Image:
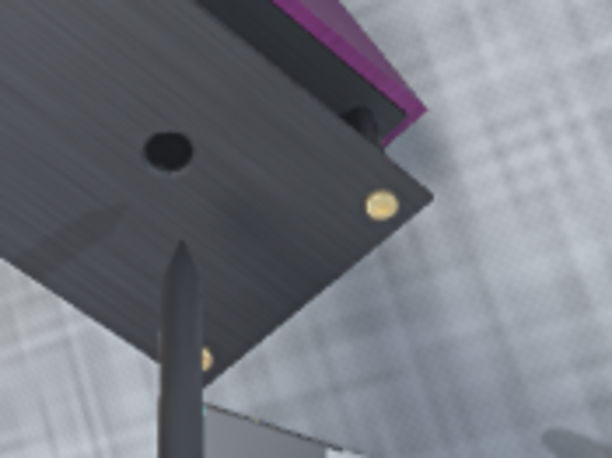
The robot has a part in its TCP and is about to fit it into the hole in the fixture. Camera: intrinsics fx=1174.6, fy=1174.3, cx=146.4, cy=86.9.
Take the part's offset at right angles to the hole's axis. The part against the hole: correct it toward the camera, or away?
toward the camera
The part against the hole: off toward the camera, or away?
away
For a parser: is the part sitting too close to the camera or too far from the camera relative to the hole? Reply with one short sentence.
It is too far from the camera.
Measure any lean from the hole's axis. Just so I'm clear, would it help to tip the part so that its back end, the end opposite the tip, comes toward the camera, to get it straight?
Yes
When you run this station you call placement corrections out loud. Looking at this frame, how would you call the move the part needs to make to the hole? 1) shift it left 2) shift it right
1
